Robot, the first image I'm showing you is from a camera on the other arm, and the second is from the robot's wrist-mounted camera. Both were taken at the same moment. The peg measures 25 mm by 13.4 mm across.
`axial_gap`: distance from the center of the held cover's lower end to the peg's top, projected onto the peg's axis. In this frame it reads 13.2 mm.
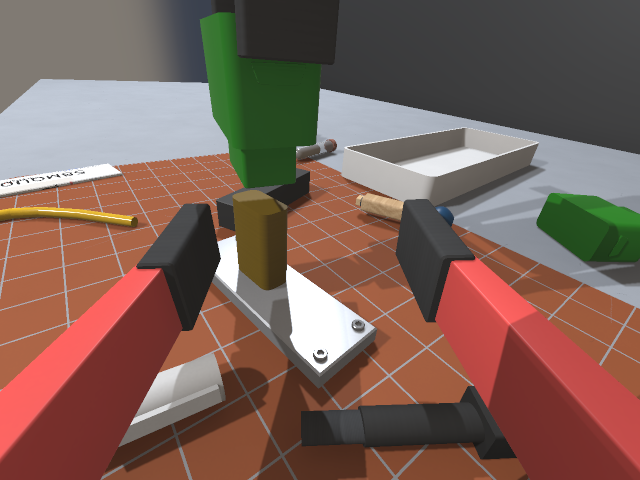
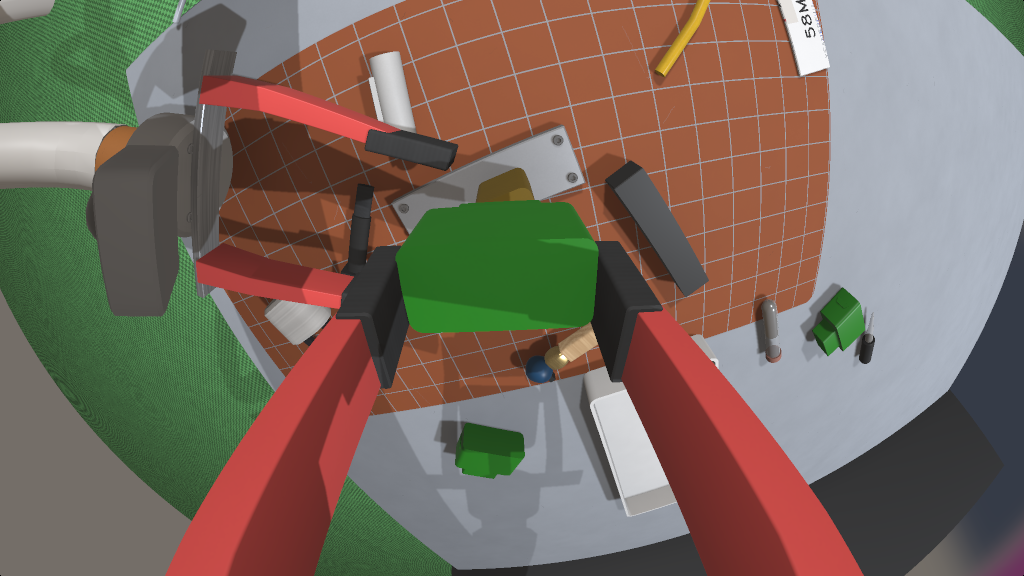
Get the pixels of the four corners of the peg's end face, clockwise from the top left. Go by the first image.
[228, 195], [255, 188], [291, 207], [263, 216]
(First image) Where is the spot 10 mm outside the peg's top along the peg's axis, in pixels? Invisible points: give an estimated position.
[258, 178]
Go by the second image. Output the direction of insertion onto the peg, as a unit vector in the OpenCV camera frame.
[-0.03, -0.52, 0.85]
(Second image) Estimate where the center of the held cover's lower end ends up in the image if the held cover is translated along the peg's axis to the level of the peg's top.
[500, 212]
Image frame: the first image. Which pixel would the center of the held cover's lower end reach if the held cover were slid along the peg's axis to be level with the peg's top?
[261, 203]
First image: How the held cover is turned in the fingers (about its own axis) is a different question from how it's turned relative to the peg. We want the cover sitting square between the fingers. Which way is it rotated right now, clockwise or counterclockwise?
Right now it's rotated counterclockwise, by 2°.
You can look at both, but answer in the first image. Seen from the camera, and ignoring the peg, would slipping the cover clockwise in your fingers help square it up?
Yes
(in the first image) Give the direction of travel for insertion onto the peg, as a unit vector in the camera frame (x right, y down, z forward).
[-0.07, 0.86, 0.51]
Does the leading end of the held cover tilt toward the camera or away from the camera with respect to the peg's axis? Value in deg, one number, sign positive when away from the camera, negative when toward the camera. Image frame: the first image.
2
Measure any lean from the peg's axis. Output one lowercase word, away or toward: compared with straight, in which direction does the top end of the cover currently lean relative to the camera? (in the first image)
toward
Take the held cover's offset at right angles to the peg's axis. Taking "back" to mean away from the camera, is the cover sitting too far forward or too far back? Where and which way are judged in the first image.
too far forward
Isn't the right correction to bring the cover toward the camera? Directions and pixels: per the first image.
No
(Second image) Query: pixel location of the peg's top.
[505, 211]
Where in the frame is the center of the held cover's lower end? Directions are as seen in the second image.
[501, 224]
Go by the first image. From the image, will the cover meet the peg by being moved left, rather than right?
Yes
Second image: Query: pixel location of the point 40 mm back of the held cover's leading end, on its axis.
[498, 276]
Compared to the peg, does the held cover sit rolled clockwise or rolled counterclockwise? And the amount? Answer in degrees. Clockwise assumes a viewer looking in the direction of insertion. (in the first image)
clockwise, 21 degrees
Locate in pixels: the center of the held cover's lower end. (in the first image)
[260, 171]
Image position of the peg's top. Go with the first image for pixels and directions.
[259, 201]
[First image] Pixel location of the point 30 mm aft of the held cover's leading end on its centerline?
[256, 84]
